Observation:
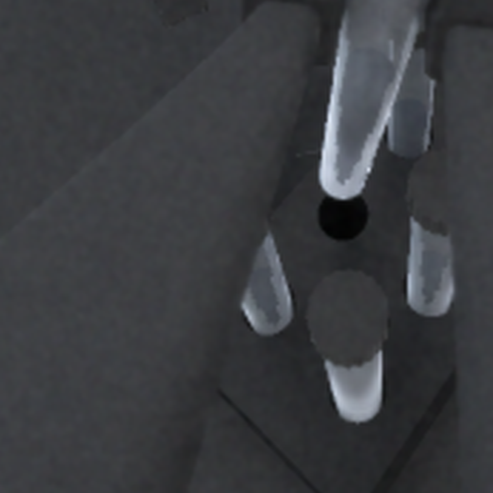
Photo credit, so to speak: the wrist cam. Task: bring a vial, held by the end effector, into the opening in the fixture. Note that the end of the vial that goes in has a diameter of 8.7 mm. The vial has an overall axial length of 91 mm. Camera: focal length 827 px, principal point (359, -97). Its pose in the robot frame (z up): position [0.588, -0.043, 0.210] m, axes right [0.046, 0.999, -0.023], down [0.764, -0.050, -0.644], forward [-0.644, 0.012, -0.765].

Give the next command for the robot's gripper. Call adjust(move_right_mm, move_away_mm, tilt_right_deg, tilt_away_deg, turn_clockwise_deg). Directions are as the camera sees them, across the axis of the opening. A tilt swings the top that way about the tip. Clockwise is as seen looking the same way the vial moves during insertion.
adjust(-0.7, 0.3, -5, 8, 0)
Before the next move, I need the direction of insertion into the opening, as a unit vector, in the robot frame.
[0.00, 0.00, -1.00]
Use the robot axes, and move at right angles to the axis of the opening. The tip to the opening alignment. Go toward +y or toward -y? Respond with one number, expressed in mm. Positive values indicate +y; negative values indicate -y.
-0.8
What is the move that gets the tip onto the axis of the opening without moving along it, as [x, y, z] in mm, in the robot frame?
[-0.2, -0.8, 0.0]
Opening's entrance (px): (342, 214)
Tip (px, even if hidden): (342, 175)
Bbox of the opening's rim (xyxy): [317, 189, 368, 240]
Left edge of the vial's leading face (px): (321, 177)
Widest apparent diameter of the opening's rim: 52 px
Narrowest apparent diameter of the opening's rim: 50 px
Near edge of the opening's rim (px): (345, 240)
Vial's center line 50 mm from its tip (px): (367, 74)
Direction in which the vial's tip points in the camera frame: [-0.08, 0.54, 0.84]
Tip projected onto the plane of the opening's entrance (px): (346, 215)
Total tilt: 9.4°
